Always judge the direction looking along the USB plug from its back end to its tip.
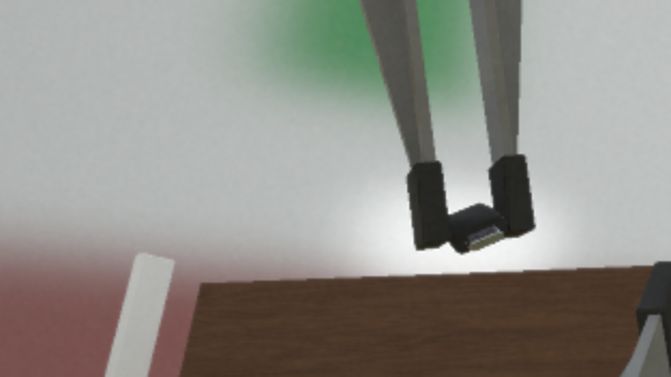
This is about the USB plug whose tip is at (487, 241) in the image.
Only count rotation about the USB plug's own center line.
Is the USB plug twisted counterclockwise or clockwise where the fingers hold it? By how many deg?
clockwise, 17°
